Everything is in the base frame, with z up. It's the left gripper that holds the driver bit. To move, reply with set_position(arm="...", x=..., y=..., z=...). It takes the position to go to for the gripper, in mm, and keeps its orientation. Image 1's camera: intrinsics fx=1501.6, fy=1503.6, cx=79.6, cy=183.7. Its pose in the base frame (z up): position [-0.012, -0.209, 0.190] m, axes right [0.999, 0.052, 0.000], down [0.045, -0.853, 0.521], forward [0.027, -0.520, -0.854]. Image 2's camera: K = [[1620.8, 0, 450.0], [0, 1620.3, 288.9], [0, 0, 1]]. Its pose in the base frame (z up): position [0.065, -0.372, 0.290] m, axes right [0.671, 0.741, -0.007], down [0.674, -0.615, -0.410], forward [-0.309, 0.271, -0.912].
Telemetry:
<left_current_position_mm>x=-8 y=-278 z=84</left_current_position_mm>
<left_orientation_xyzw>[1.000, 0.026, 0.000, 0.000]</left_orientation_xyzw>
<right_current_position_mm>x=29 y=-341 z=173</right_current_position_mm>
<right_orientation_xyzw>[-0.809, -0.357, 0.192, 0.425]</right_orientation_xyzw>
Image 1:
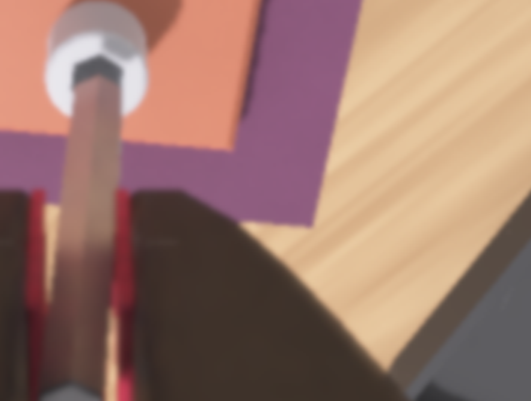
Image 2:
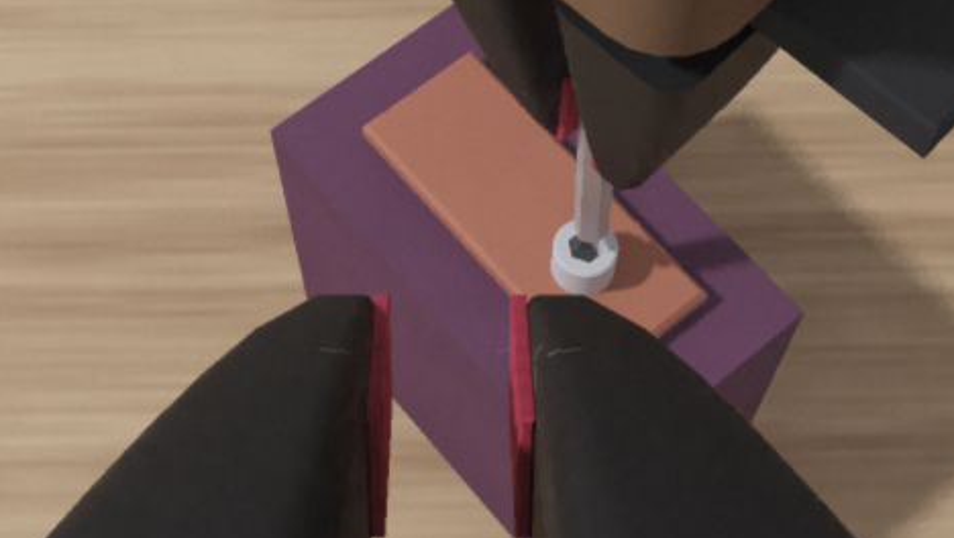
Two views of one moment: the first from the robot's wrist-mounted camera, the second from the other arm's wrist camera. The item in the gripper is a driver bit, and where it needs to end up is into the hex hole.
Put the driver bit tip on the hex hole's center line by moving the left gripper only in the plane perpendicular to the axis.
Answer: set_position(arm="left", x=-8, y=-279, z=84)

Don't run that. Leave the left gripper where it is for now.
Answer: set_position(arm="left", x=-8, y=-278, z=84)
